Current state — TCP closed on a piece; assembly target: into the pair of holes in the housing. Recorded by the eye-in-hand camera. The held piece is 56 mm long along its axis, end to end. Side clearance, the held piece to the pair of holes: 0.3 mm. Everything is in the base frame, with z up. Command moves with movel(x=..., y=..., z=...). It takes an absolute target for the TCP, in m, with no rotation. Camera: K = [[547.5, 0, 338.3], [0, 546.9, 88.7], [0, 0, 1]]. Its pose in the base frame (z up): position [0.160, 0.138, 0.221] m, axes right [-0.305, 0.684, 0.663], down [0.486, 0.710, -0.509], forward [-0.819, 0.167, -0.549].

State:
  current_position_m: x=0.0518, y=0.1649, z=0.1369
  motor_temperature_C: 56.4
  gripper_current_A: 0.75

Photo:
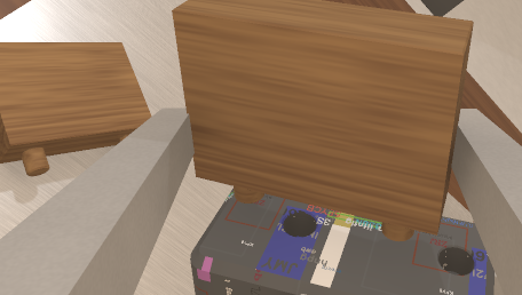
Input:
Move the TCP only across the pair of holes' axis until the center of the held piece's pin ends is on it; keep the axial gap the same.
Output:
movel(x=0.0531, y=0.1766, z=0.1473)
